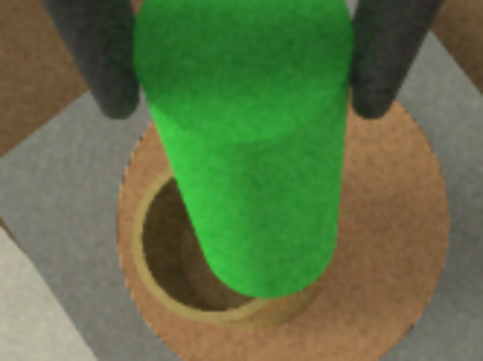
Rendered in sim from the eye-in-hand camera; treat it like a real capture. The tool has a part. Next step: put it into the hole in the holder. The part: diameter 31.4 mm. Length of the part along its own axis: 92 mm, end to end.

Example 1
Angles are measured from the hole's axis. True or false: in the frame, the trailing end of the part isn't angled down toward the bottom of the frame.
True
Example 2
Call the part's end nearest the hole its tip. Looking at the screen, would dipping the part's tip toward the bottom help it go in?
No
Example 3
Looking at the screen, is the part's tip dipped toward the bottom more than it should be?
Yes
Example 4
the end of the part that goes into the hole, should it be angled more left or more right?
right
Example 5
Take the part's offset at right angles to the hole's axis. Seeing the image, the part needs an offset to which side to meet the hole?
The left
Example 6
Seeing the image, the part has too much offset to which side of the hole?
The right
